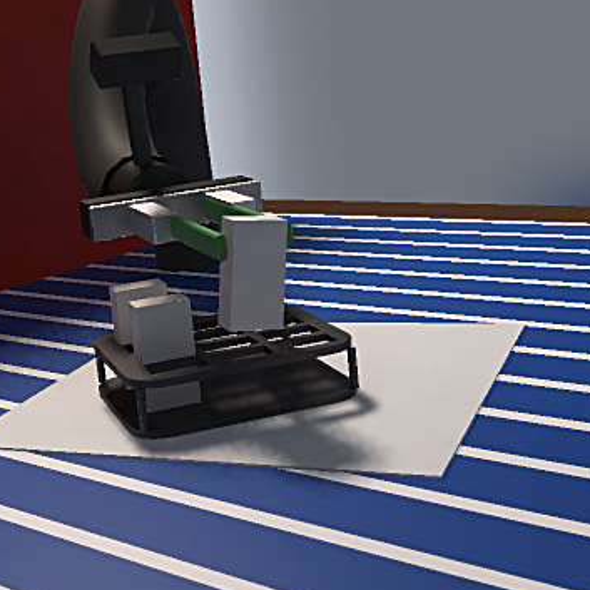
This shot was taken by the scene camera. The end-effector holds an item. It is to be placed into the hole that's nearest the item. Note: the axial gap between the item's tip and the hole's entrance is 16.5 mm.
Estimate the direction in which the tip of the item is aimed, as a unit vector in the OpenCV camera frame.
[-0.03, 1.00, 0.07]

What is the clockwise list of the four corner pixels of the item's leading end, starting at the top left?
(217,324), (269,322), (283,329), (230,331)

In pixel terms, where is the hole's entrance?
(242,353)

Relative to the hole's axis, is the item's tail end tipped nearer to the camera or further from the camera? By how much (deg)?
2° further

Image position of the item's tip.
(250,327)

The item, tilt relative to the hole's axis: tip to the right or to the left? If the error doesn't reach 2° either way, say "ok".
left

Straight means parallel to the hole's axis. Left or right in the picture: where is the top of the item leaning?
Right

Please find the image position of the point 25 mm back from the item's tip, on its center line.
(252,282)

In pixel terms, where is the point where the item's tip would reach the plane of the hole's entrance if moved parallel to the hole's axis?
(253,355)

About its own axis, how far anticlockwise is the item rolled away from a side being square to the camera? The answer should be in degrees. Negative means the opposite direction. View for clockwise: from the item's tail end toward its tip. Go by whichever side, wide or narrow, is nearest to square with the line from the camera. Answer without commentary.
24

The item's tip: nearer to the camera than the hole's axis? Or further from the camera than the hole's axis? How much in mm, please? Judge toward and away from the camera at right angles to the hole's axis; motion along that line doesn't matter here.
Hard to tell from this view: somewhere between 11.0 mm nearer and 4.0 mm further. A closer look or another angle would help.
